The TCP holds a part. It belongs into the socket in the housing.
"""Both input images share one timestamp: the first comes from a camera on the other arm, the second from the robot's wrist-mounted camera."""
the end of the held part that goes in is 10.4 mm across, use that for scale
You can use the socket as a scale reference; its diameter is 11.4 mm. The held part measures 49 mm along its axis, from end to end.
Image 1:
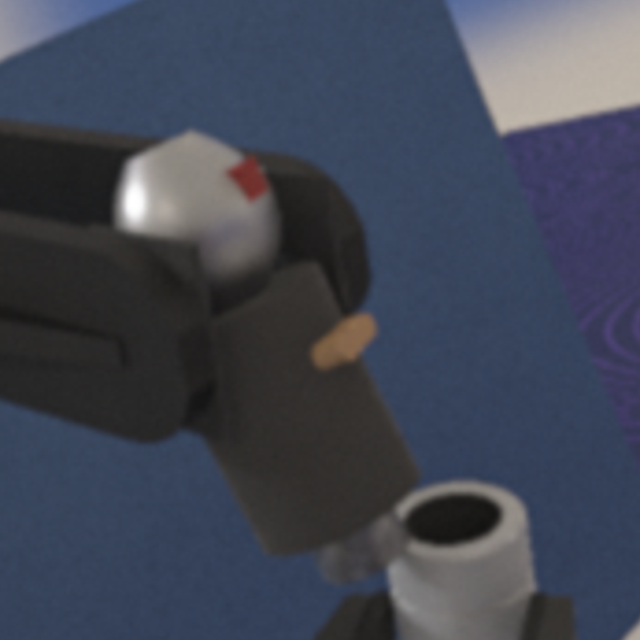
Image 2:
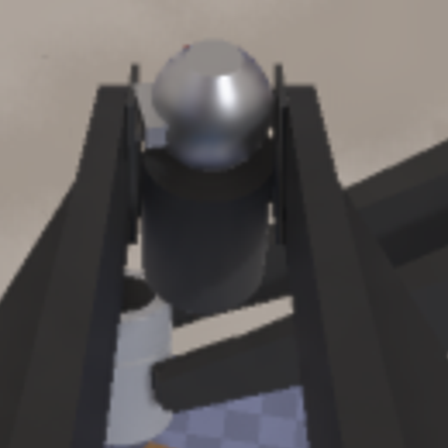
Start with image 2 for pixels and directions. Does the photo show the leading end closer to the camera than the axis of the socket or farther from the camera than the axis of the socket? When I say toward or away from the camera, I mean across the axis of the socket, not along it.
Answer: Closer
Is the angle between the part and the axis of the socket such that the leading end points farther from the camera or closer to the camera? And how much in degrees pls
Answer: 21° farther
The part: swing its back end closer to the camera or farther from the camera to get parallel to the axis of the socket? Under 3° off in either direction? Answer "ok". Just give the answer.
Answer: Farther
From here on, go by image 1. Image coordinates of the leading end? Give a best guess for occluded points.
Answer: (368, 559)
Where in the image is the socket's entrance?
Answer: (453, 518)
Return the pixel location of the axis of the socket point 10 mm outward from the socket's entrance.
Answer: (442, 443)
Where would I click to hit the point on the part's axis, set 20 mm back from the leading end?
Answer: (283, 399)
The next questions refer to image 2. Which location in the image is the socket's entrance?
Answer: (119, 294)
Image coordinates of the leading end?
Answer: (201, 289)
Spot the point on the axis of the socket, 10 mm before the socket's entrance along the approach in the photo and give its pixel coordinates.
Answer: (117, 238)
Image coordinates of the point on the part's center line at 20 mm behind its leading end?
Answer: (206, 205)
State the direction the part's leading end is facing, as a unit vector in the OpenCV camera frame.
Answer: [-0.04, 0.72, 0.69]
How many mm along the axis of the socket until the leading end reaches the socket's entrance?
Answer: 2.0 mm
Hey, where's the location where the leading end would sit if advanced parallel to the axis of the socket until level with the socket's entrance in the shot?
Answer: (201, 300)
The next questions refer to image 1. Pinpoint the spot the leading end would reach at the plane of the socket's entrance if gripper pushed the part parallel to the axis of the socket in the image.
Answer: (371, 574)
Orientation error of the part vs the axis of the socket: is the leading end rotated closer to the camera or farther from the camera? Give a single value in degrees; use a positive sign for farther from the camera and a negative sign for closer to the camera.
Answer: -12
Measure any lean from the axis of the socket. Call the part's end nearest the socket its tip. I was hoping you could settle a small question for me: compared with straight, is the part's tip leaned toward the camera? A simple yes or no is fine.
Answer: Yes
